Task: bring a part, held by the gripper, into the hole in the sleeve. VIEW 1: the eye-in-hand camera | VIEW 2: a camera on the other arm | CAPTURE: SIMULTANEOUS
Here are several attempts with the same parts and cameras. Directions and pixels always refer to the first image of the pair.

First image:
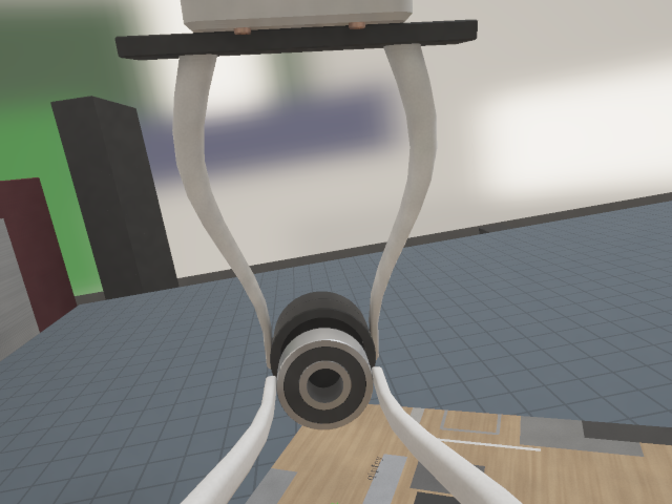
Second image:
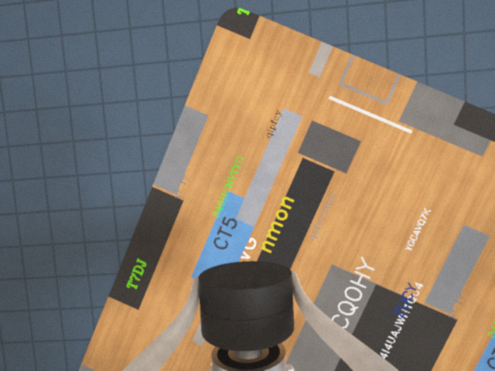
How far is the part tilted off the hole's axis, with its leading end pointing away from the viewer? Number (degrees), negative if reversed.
0.1
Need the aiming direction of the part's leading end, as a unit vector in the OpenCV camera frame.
[-0.06, -0.18, 0.98]
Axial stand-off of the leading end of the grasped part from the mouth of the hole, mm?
11 mm

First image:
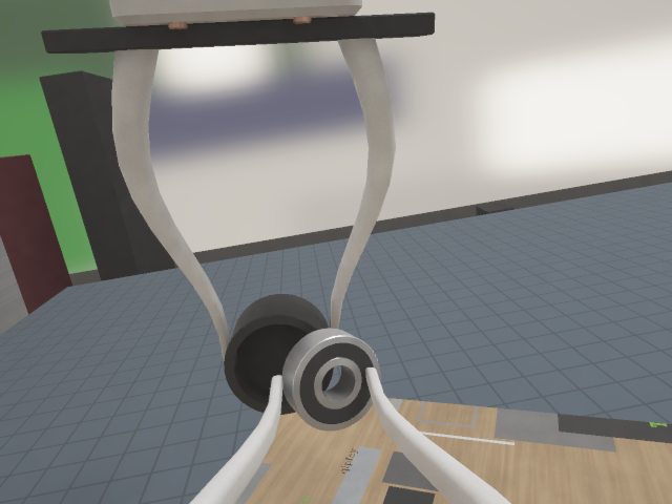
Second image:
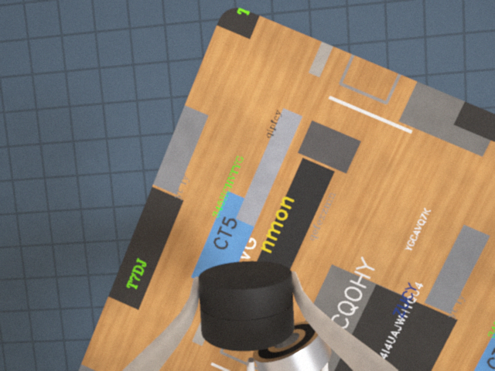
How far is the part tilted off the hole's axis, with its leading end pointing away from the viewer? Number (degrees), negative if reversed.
8.8
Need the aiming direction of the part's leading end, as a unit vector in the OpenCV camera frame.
[-0.41, -0.07, 0.91]
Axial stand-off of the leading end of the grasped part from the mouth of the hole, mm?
7 mm

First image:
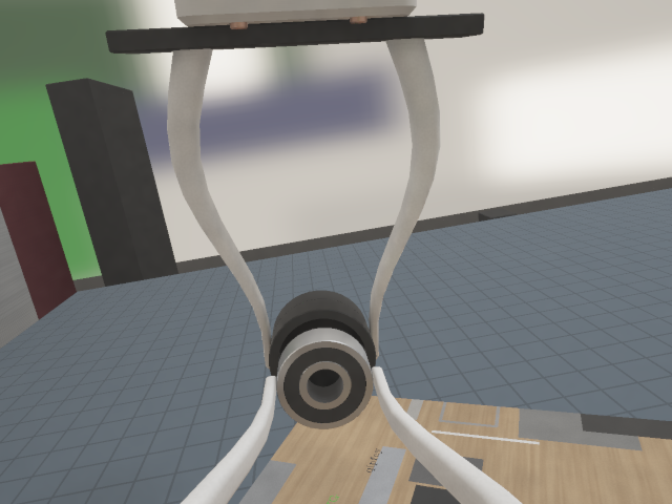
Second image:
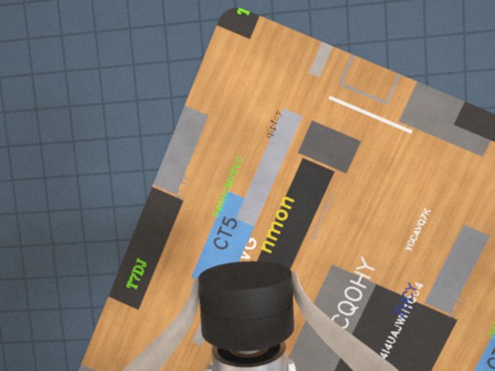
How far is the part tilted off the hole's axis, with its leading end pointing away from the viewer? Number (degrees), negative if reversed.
0.0
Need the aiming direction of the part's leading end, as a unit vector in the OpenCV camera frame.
[-0.07, -0.21, 0.98]
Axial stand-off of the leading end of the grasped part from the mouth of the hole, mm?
8 mm

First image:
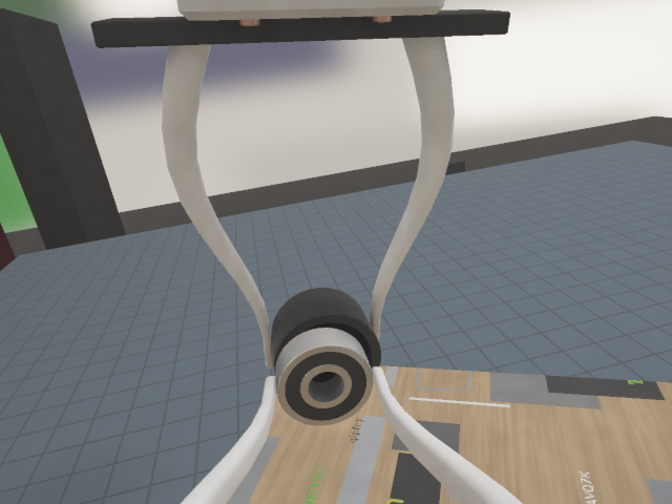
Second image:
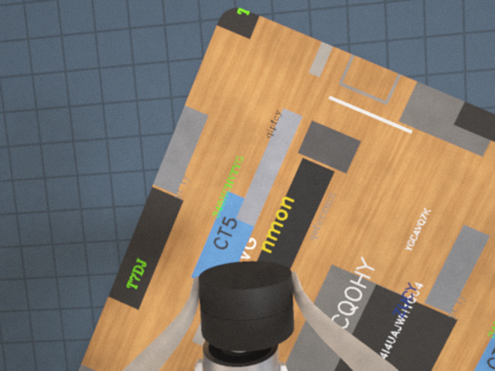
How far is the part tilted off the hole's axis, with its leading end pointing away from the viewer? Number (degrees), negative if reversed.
-2.0
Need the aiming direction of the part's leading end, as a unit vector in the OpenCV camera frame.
[-0.17, -0.35, 0.92]
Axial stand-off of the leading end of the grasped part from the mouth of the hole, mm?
6 mm

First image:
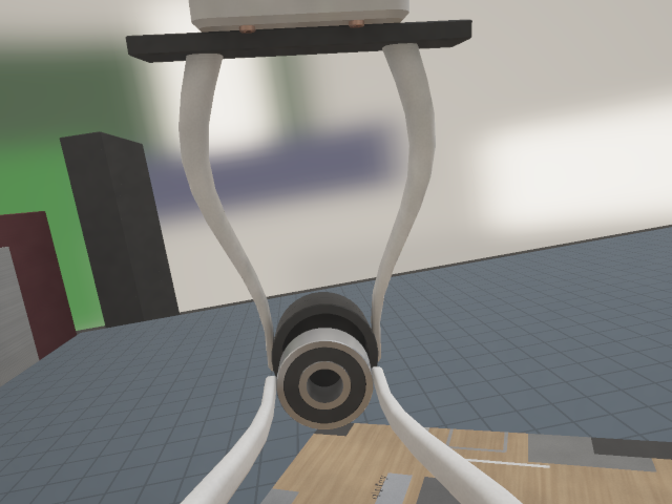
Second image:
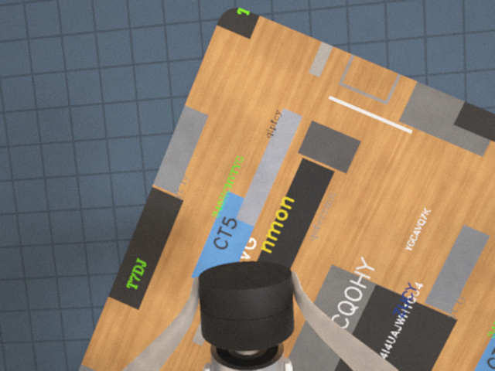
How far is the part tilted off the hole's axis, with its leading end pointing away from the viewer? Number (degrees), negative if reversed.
-5.5
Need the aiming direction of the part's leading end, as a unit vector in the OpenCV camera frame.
[-0.03, -0.20, 0.98]
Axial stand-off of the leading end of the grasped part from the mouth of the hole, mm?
9 mm
